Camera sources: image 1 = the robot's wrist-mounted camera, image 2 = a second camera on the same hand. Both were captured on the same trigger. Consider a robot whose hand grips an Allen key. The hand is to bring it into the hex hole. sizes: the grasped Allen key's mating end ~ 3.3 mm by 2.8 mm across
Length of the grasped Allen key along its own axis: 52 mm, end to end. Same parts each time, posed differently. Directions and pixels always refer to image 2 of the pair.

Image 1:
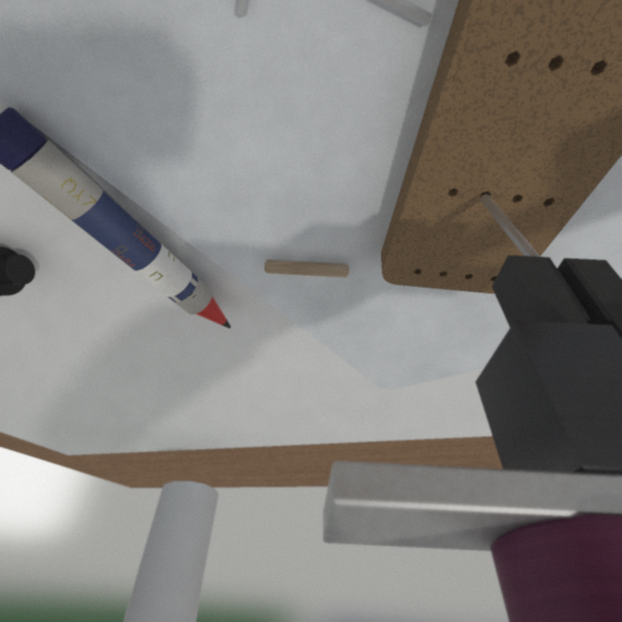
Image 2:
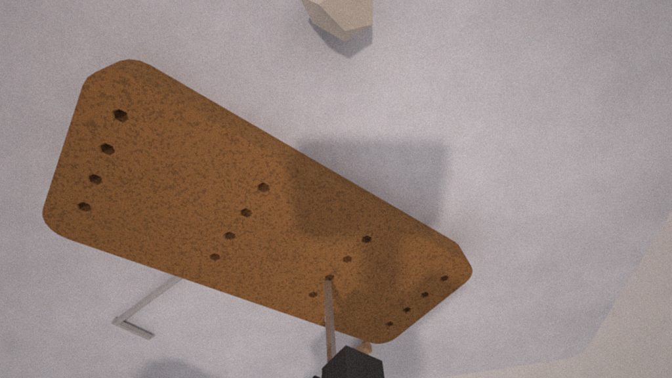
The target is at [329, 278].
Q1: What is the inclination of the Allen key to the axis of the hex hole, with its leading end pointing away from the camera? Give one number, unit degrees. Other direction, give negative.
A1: 12
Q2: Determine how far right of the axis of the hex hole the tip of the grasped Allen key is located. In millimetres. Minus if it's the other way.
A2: -1.1
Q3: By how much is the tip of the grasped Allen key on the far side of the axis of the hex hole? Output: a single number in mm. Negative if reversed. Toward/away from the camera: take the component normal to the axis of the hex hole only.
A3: 0.4
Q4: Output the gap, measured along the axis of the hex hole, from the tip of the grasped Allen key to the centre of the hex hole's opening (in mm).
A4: 2.0 mm

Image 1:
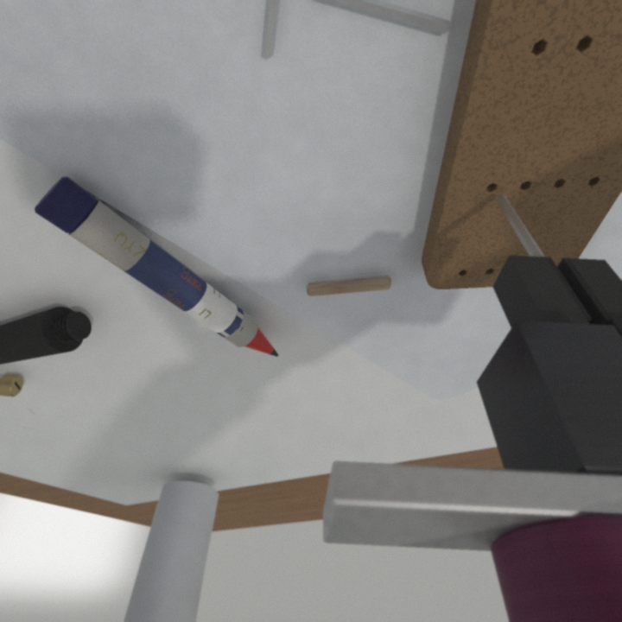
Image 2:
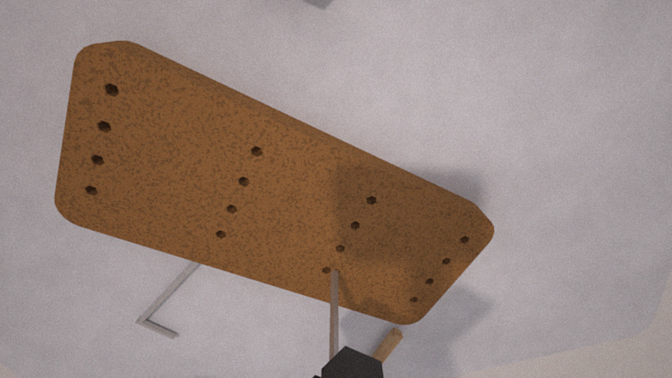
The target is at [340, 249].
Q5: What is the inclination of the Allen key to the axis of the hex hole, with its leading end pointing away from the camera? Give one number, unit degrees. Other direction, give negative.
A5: 1
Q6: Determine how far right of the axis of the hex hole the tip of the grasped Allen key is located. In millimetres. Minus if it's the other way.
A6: -3.4
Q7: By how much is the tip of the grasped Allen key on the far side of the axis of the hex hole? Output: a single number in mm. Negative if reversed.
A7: 8.9
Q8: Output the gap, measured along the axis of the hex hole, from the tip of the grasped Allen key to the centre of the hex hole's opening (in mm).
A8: 3.0 mm

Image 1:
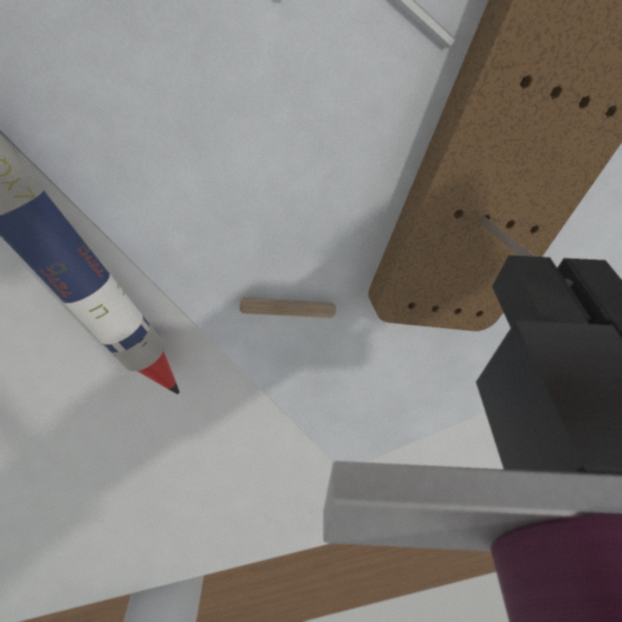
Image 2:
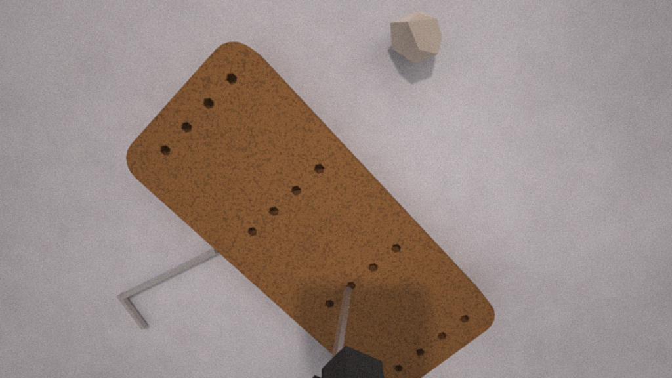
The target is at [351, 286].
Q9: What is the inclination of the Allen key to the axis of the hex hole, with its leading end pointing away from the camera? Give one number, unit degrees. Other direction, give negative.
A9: -3
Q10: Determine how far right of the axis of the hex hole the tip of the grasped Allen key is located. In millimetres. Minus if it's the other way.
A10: -1.3
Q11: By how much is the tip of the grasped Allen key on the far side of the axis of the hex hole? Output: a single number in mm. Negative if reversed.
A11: 1.1
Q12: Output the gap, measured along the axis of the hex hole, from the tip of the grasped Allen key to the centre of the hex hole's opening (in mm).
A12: 0.3 mm

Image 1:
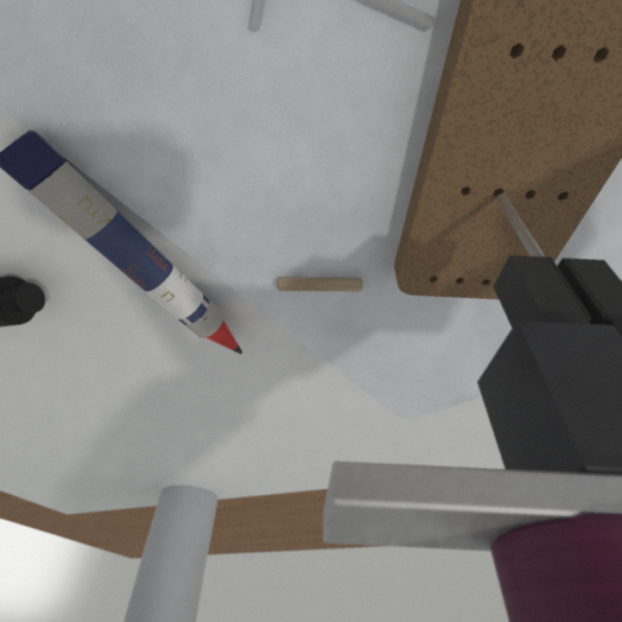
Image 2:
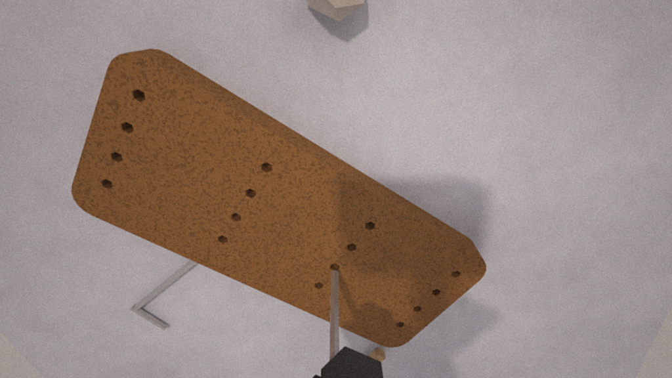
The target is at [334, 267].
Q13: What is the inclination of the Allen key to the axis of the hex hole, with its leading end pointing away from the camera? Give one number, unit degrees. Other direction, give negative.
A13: 0
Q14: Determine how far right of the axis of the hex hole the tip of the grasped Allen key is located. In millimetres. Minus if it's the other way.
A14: 0.0
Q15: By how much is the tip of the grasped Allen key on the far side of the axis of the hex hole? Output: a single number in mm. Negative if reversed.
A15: 0.0
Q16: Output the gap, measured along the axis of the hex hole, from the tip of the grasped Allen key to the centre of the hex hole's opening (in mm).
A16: 2.8 mm

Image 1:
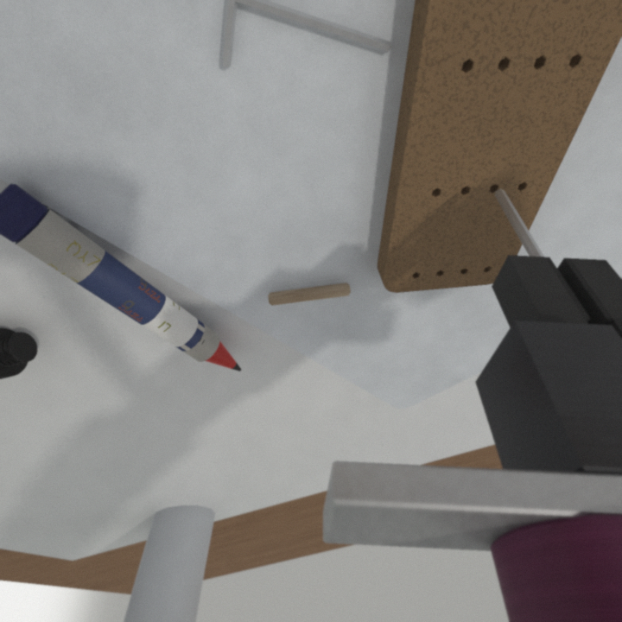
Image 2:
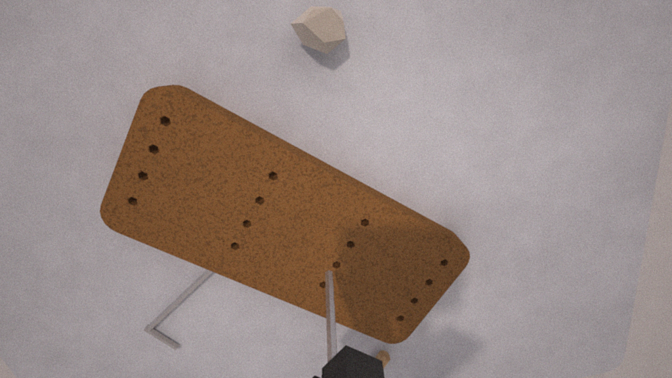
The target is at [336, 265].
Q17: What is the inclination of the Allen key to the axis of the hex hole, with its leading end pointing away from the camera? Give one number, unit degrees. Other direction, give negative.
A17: -8
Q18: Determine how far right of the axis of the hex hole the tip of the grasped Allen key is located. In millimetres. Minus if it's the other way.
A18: -3.5
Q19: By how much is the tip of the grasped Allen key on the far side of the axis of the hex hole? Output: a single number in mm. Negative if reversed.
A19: -7.4
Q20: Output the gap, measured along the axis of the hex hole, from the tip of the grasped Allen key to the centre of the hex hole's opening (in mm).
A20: 15.3 mm

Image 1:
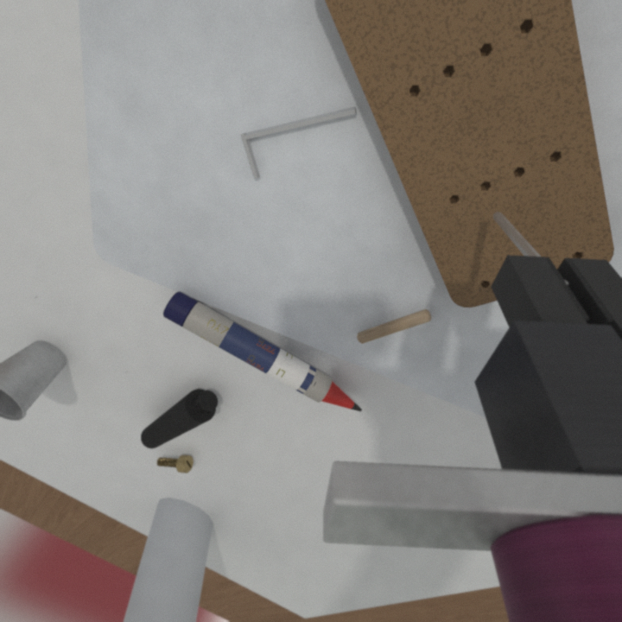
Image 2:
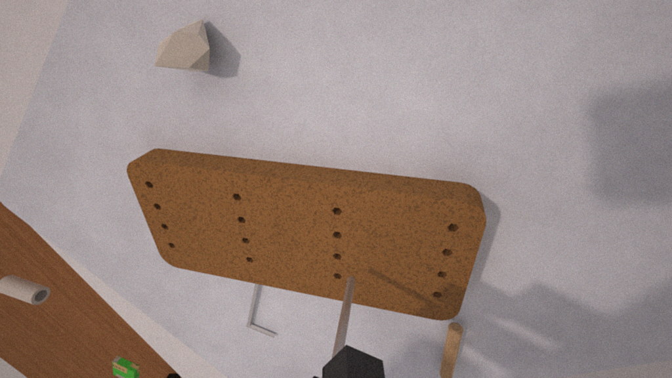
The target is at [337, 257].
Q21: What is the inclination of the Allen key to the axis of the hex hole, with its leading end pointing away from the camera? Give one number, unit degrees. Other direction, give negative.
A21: 8
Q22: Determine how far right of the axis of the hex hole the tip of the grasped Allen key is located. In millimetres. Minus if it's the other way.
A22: 8.2
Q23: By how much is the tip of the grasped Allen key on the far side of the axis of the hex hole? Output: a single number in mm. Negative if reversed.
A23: -1.9
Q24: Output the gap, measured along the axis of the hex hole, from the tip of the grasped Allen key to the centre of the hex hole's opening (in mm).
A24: 10.7 mm
